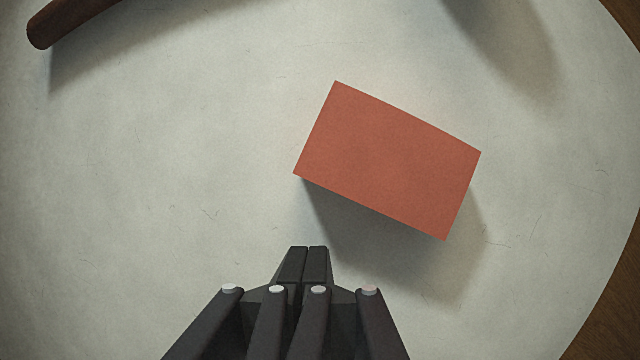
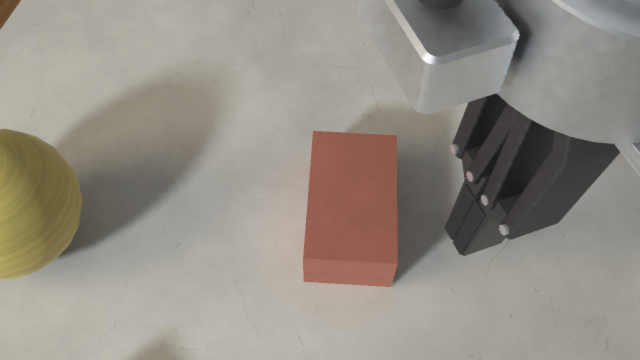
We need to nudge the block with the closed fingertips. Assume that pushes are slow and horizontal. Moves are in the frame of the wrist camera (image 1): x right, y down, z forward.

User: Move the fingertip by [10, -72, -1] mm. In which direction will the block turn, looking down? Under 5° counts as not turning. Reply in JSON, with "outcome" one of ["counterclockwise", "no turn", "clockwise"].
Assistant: {"outcome": "clockwise"}
